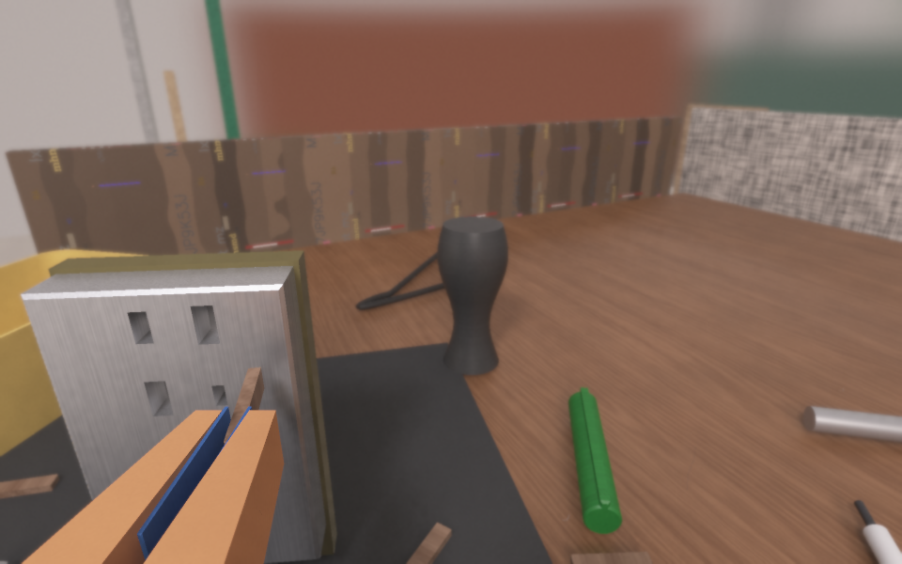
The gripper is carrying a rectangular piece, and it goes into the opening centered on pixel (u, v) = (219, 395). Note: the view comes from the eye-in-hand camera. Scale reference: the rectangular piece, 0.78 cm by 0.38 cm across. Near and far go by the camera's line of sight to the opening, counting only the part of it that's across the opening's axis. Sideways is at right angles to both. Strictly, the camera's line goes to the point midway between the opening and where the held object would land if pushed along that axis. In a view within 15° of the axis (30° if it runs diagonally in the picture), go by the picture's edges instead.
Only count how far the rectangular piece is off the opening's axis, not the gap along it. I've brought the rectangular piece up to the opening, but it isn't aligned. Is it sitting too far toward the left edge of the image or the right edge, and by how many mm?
The right edge, 7.6 mm

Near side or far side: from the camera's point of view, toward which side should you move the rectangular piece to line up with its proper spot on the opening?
Far side

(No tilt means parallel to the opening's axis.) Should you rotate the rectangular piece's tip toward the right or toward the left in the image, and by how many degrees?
Toward the right, 5°

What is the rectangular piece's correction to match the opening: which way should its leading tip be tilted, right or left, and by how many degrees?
Right, 5 degrees
